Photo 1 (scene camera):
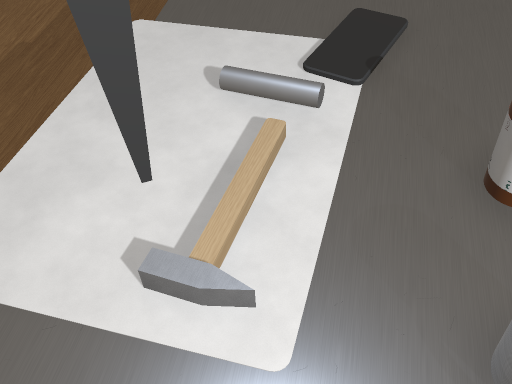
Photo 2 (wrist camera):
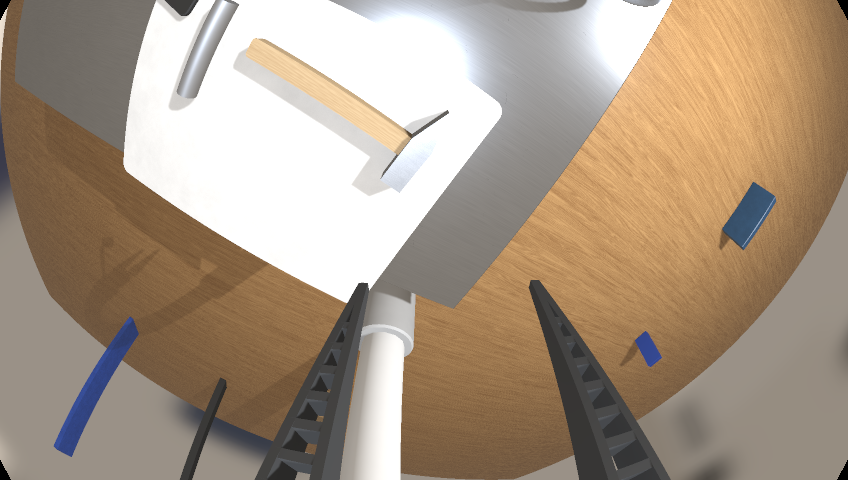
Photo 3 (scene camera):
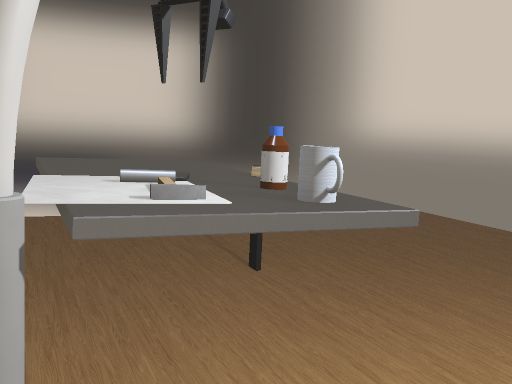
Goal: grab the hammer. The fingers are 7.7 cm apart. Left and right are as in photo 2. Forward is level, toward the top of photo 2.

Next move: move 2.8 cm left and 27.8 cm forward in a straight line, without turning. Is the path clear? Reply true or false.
true
